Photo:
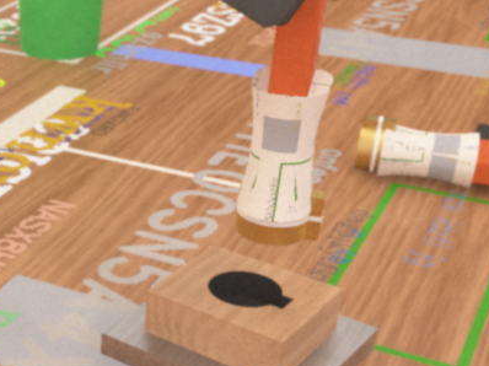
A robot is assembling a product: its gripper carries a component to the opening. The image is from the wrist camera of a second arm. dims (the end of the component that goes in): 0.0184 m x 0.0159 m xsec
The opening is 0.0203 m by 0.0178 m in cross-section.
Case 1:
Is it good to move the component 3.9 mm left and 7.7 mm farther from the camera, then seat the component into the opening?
Not yet. Roll the component 21 degrees clockwise, as seen from its back end. Then make that move, and guide it straight in.
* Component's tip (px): (270, 230)
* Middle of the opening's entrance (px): (245, 288)
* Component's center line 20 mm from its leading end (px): (282, 149)
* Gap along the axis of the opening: 20.3 mm
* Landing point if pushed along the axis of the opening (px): (259, 306)
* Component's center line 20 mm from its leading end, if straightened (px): (281, 149)
